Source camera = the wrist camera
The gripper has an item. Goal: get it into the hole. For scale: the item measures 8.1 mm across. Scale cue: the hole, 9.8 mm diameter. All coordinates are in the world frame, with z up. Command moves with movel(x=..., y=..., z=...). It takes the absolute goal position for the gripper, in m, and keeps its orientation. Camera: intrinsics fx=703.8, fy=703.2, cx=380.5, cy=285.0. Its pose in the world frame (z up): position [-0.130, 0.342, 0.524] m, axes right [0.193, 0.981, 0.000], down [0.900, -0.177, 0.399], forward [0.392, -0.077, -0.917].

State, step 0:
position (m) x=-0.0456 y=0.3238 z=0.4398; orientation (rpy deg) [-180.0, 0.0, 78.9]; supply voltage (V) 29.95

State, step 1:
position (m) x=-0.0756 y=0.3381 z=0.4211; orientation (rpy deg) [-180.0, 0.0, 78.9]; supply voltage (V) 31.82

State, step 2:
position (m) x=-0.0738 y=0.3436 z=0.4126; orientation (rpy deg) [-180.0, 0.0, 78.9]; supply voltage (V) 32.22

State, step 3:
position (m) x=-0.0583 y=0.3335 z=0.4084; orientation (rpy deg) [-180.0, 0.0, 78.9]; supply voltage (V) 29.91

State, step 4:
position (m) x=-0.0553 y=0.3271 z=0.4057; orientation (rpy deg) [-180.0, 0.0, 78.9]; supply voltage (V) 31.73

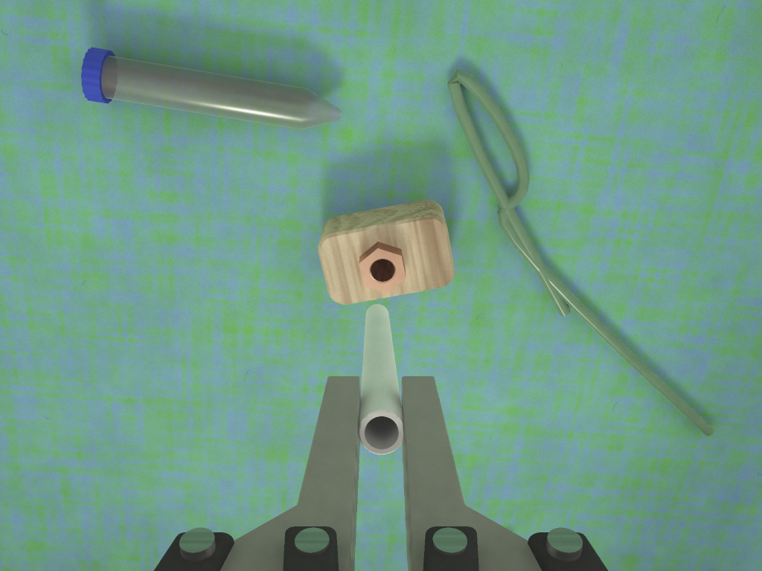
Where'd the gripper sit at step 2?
x=-0.0738 y=0.3436 z=0.4126
